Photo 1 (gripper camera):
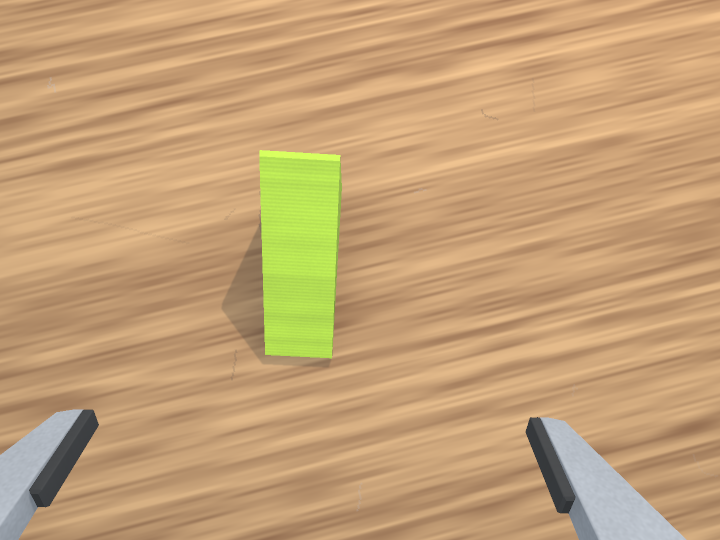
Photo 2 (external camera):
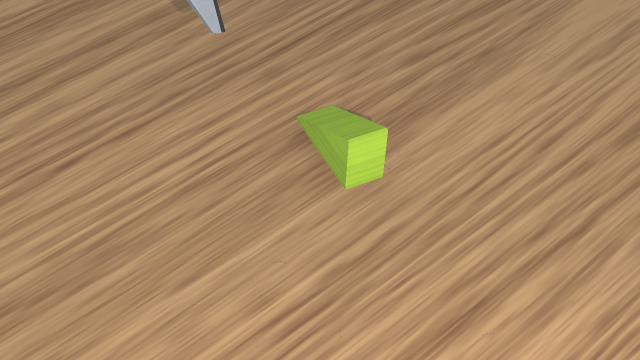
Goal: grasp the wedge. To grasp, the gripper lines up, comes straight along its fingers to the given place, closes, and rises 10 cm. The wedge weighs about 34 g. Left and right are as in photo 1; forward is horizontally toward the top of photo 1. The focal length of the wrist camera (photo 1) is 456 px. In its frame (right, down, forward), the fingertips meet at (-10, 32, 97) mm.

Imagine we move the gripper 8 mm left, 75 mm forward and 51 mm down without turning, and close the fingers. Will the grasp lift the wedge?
Yes.
